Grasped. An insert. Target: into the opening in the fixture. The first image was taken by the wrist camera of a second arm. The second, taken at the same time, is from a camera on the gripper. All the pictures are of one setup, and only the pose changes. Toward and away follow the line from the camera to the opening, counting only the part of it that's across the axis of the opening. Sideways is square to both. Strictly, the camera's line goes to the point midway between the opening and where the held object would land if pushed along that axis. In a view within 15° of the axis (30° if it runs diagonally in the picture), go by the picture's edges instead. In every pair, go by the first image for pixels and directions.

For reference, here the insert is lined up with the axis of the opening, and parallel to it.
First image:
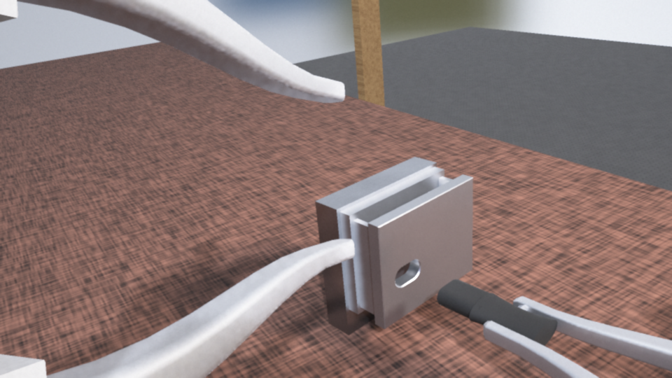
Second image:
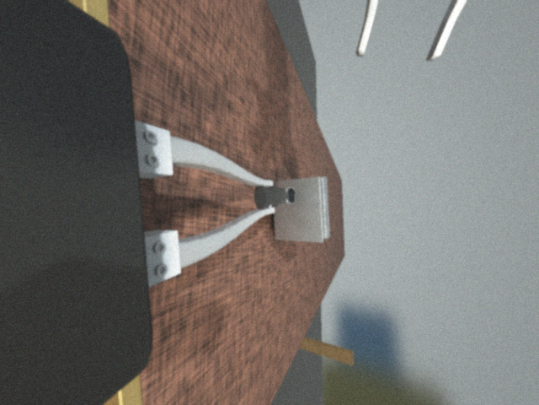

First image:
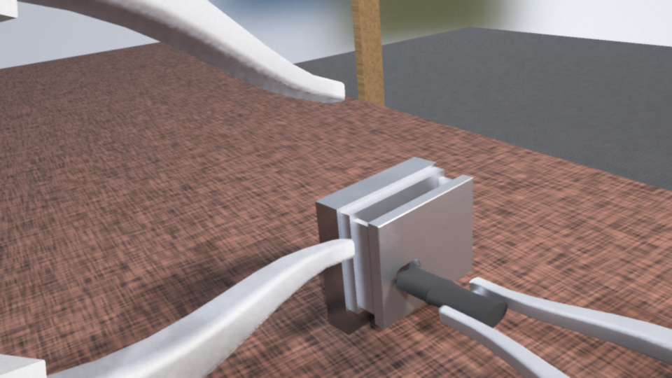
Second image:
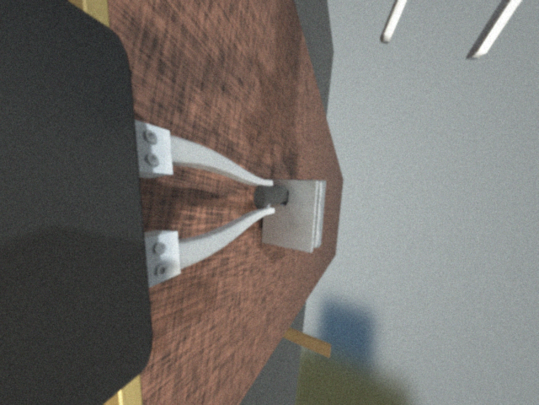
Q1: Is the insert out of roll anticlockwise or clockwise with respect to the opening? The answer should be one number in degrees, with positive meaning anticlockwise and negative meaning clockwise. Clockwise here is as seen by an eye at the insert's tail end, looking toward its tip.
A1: -4
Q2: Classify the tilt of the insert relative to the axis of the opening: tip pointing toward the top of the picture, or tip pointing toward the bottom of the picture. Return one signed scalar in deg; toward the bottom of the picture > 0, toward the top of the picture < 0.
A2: 1
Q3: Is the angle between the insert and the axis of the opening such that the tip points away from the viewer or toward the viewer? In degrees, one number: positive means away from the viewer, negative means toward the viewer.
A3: -2

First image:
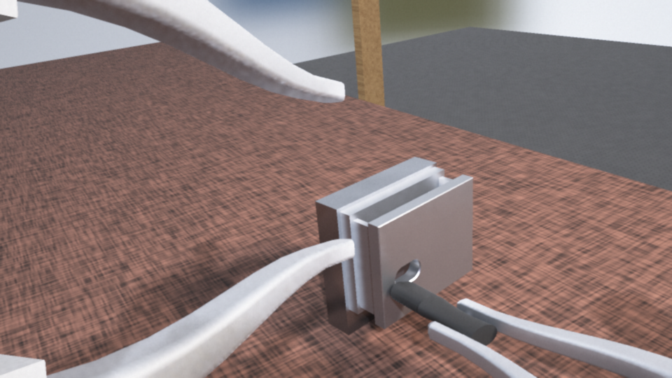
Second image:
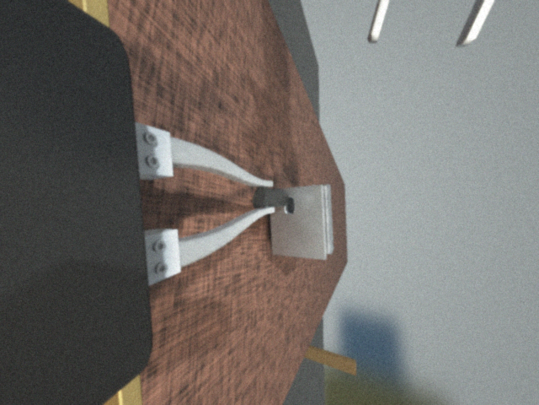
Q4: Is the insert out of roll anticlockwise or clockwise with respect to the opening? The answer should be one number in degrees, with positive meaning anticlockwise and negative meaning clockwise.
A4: -24
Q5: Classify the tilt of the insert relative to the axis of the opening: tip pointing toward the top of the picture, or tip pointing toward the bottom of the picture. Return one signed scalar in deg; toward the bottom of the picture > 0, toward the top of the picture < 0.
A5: -3
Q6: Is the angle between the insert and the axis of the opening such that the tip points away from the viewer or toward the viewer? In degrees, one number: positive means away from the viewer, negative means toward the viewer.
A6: 1

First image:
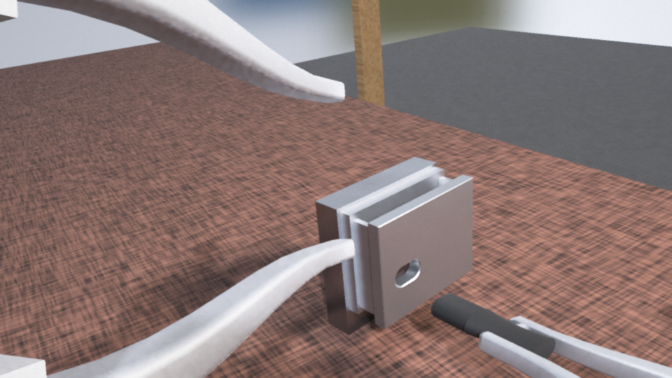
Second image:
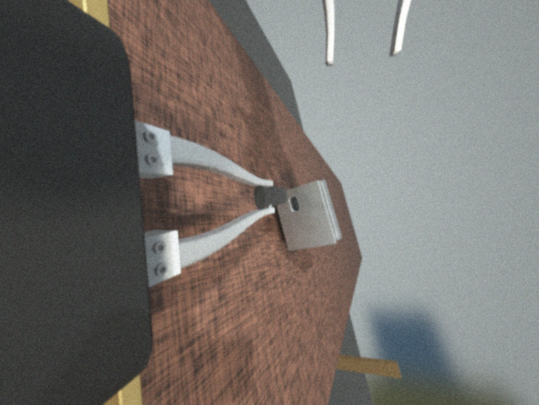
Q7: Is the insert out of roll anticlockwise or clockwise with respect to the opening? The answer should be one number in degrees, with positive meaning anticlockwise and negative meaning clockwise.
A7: -13
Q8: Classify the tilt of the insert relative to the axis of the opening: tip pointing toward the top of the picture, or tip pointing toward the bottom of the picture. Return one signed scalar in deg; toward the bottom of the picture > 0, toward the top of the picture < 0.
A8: 0
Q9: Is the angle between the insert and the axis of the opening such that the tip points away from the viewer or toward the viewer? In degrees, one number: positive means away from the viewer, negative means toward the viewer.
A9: 0

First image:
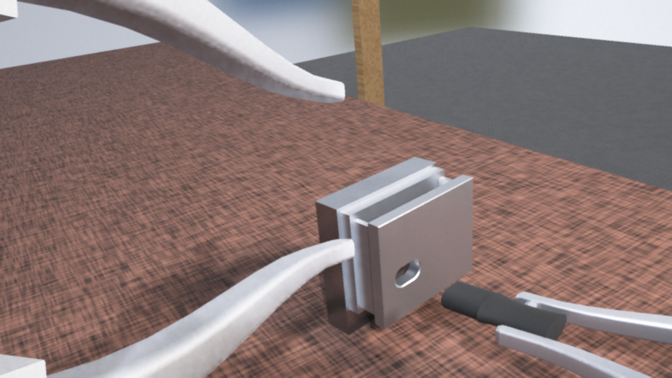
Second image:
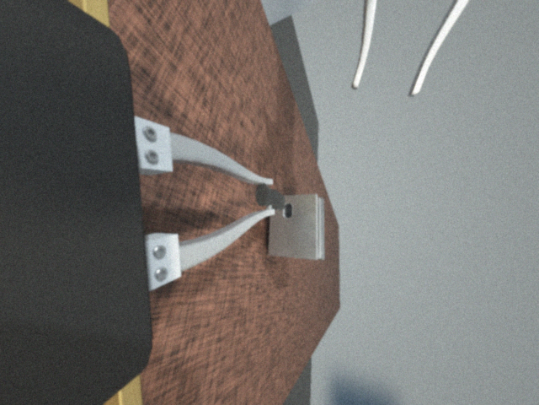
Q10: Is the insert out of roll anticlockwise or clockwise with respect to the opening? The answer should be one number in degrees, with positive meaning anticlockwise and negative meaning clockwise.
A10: 0
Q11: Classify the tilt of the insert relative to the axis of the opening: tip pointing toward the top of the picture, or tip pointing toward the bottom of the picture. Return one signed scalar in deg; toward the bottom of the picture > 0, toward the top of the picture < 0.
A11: 5
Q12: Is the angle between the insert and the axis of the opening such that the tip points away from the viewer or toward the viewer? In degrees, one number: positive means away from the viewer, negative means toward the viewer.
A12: -1

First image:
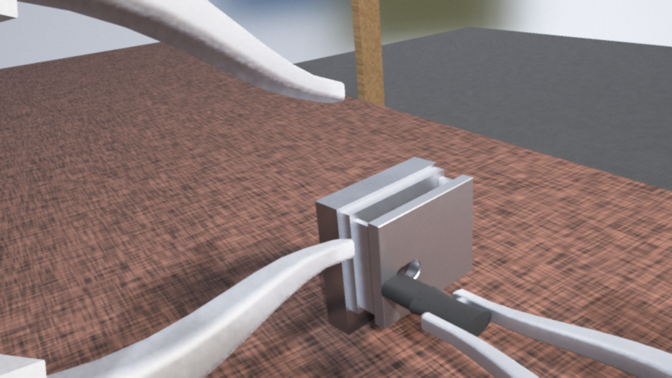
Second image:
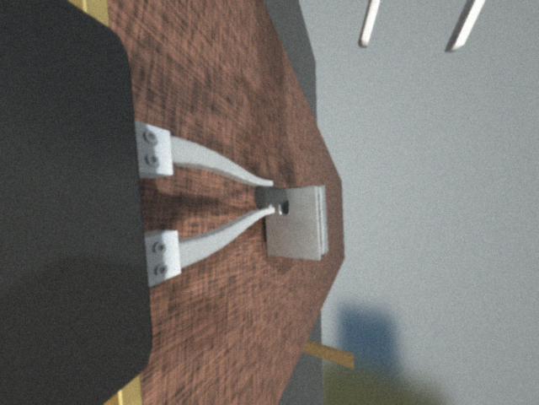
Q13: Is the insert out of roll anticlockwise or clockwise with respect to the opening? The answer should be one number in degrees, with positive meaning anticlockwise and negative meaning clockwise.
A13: 0
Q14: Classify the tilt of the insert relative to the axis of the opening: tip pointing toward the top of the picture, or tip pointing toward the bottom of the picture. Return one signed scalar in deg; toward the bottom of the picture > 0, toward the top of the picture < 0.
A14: 0
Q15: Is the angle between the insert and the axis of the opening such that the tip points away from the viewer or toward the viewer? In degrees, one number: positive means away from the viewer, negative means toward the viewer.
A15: 0
